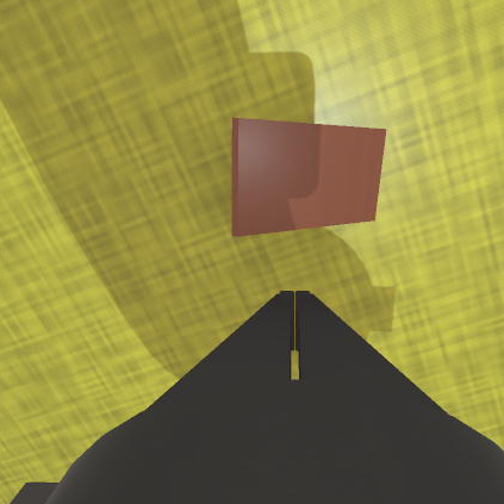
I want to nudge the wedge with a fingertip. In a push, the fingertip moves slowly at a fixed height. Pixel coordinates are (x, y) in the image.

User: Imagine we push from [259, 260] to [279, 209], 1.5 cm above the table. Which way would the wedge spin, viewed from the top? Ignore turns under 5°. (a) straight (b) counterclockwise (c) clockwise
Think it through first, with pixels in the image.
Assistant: In the image, it goes mostly up.
The center of mass is at [294, 174].
The push's line passes through the center of mass.
Pushing up, through the center of mass, slides it with almost no turn.
Answer: a
